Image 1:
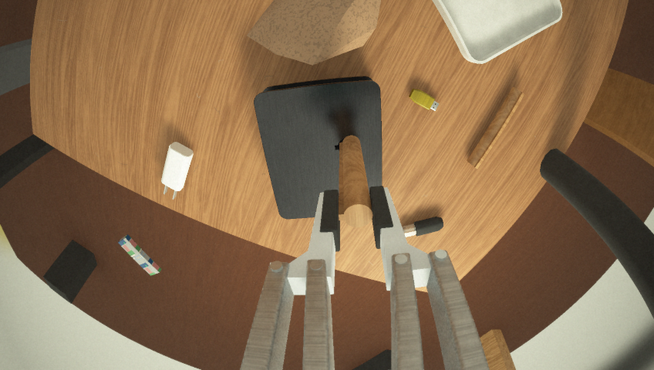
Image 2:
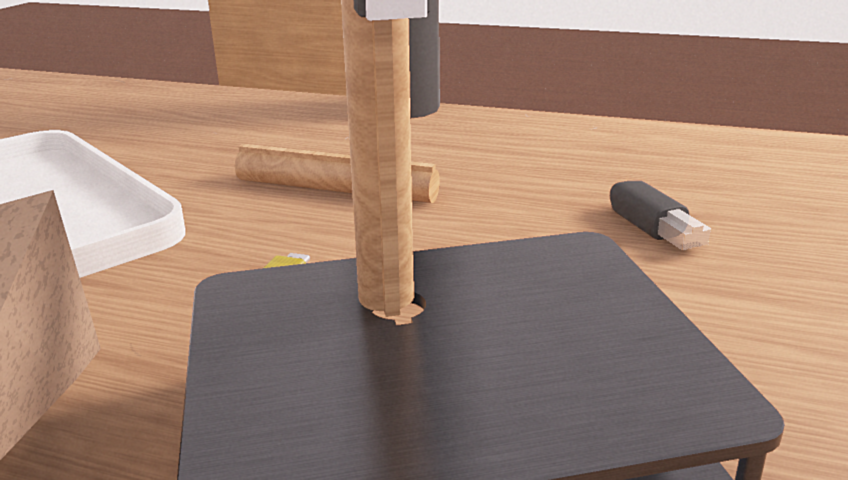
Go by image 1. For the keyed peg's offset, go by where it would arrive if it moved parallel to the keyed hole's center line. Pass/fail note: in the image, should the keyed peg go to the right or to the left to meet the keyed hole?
To the left
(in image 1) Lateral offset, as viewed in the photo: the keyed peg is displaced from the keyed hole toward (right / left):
Right
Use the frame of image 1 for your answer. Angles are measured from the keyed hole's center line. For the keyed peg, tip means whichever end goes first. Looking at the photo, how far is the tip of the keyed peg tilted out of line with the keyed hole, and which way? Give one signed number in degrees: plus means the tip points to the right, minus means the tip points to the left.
2.4°
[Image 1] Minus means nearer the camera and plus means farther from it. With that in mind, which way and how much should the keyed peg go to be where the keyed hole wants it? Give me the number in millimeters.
+2 mm
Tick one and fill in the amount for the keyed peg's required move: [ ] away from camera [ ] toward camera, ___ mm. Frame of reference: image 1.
Away from camera, 2 mm
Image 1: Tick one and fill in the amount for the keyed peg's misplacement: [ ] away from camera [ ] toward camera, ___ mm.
Toward camera, 2 mm
